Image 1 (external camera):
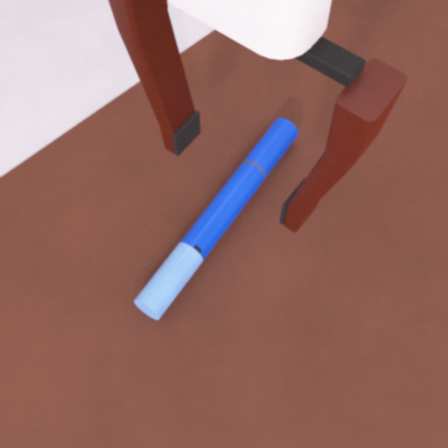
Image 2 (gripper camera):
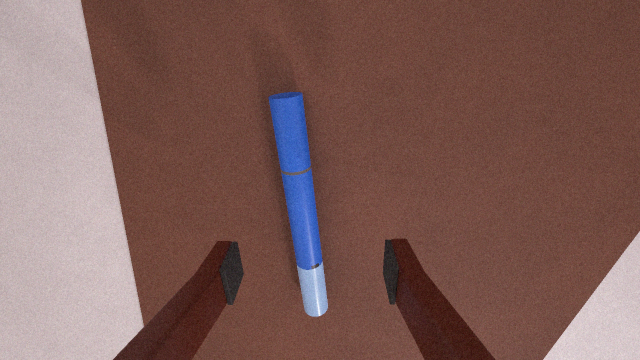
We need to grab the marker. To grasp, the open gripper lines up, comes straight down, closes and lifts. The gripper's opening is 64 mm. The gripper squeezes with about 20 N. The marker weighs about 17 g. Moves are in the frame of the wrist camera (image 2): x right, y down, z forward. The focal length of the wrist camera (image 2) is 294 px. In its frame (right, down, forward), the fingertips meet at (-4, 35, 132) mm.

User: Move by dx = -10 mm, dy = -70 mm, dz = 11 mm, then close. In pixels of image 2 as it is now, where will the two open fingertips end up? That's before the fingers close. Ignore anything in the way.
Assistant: (227, 109) and (358, 105)

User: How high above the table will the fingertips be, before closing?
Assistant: 6 mm

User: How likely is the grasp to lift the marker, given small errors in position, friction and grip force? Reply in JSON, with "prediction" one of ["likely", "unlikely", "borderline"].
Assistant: {"prediction": "likely"}

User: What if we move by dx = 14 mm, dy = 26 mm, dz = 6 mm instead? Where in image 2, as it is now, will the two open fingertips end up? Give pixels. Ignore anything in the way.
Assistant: (274, 309) and (410, 309)

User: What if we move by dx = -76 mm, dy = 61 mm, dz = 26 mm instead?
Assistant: (113, 357) and (230, 358)

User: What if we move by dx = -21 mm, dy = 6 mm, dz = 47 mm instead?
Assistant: (228, 246) and (332, 245)
